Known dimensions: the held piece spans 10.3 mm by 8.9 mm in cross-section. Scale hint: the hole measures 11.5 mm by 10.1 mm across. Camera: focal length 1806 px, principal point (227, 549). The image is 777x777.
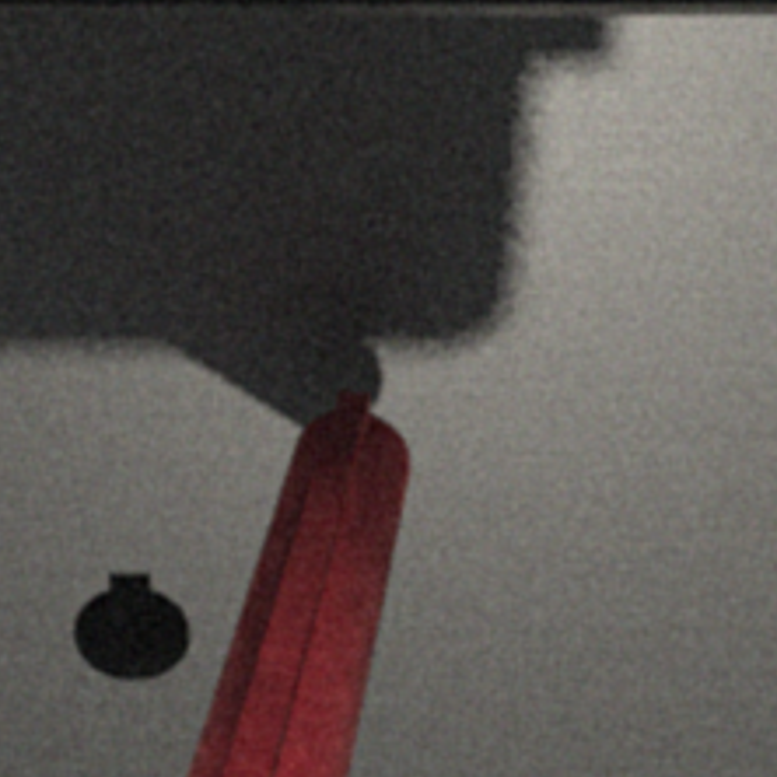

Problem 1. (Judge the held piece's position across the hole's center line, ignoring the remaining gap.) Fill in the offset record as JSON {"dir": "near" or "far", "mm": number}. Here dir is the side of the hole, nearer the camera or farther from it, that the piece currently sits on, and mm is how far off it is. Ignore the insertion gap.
{"dir": "near", "mm": 22.2}

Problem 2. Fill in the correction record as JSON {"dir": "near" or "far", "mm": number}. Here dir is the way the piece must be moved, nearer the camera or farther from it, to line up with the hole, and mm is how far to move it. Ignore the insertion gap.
{"dir": "far", "mm": 22.2}

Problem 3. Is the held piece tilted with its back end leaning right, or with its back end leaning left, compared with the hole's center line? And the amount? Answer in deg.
11° left

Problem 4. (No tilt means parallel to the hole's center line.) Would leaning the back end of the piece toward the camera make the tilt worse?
Yes

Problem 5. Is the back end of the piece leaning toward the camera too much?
Yes

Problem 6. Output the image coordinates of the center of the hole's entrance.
(132, 634)

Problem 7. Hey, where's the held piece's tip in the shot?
(351, 462)

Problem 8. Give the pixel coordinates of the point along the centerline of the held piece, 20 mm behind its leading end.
(313, 608)

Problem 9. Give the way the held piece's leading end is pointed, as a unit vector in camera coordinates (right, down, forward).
[0.18, -0.51, 0.84]

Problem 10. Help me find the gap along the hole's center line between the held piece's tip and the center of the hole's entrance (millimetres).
8.9

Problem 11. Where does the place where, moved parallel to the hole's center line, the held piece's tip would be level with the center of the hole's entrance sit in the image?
(345, 403)

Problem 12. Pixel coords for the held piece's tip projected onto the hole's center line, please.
(127, 699)

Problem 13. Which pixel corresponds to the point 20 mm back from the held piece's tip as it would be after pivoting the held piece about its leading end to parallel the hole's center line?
(369, 622)
